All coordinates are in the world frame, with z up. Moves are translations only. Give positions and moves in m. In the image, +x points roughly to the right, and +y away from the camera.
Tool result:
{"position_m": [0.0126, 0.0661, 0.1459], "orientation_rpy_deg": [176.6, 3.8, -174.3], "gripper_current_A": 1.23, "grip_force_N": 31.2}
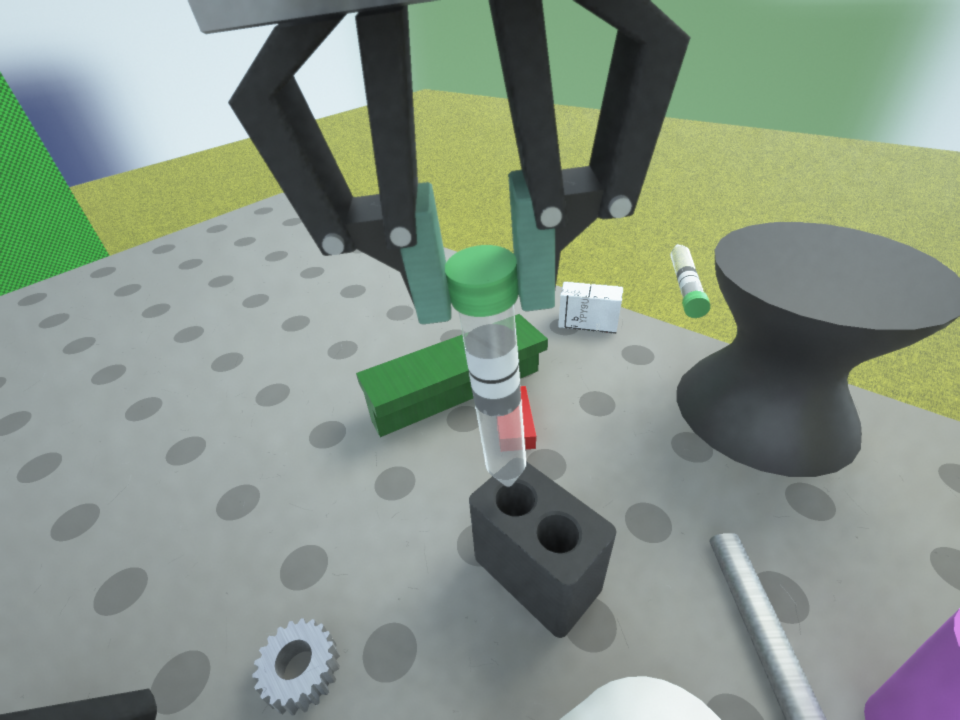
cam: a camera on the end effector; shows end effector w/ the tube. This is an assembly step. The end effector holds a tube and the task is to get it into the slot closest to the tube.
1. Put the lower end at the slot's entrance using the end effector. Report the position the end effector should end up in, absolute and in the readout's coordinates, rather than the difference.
[0.0153, 0.0656, 0.1363]
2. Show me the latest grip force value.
31.2 N
